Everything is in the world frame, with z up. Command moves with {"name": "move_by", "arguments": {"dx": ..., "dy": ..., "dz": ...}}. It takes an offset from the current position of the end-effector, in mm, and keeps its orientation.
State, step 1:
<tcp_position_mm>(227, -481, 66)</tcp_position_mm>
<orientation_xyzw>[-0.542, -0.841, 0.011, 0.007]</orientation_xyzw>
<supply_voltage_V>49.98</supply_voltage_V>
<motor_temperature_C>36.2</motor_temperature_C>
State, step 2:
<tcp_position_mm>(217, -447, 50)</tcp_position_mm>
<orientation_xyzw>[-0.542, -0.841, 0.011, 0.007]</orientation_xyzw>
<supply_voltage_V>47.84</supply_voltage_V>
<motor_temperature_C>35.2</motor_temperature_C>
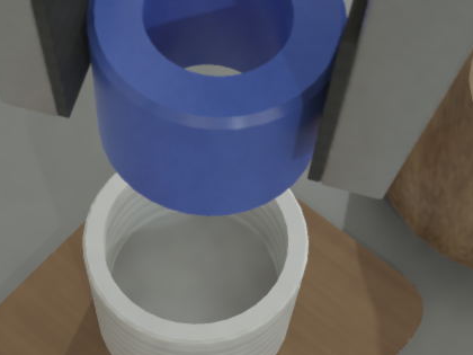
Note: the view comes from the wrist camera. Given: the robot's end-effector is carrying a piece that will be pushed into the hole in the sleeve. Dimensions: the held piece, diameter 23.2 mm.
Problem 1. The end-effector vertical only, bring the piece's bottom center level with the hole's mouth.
{"name": "move_by", "arguments": {"dx": 0, "dy": 0, "dz": -20}}
